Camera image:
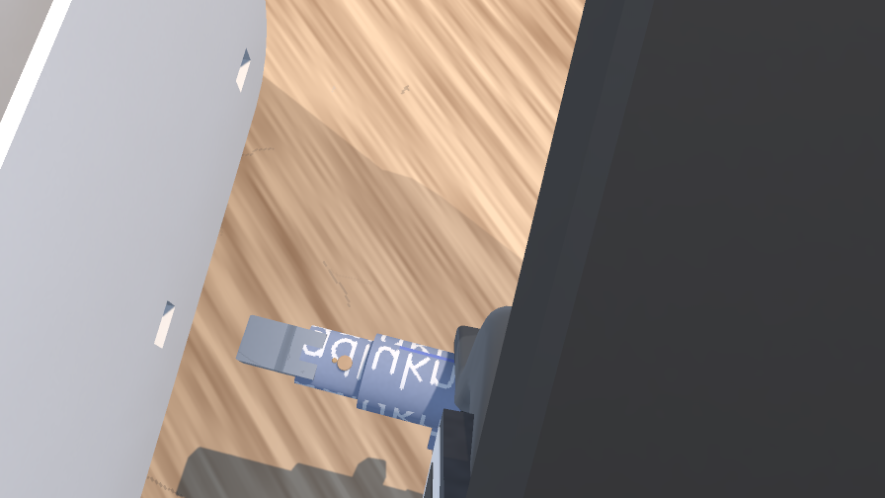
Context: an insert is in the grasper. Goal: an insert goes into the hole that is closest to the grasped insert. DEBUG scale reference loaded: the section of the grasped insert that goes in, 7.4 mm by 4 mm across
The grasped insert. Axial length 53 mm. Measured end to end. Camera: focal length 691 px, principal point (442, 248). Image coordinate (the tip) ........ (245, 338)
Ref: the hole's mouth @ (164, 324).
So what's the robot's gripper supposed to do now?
Swing the insert's rear end 4 degrees up in the image, pivoting on its tip. Twist it 3 degrees clockwise, as seen from its rear end. Move the insert 9.6 mm away from the camera. Then push it straight in.

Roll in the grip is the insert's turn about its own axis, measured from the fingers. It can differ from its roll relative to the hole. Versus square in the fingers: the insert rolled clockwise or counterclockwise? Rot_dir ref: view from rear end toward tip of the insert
Clockwise

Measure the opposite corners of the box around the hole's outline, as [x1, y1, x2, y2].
[153, 300, 175, 348]

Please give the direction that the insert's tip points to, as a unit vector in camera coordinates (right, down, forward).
[-0.97, -0.25, 0.03]

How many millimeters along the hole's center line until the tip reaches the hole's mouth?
16.8 mm

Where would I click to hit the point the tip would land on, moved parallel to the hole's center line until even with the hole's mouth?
(143, 320)

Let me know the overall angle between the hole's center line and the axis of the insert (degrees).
4 degrees
